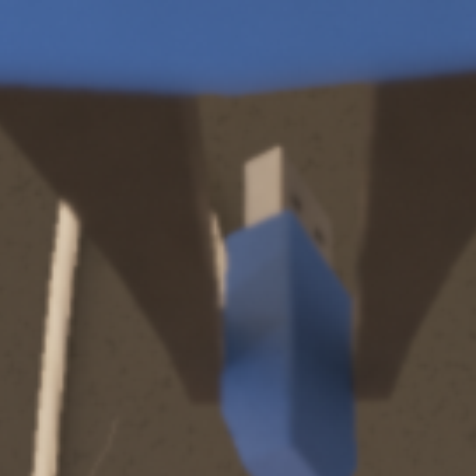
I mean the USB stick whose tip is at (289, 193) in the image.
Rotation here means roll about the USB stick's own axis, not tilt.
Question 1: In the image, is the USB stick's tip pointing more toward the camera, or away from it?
Away
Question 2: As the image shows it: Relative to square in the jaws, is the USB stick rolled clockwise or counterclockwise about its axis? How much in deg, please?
27.8° counterclockwise
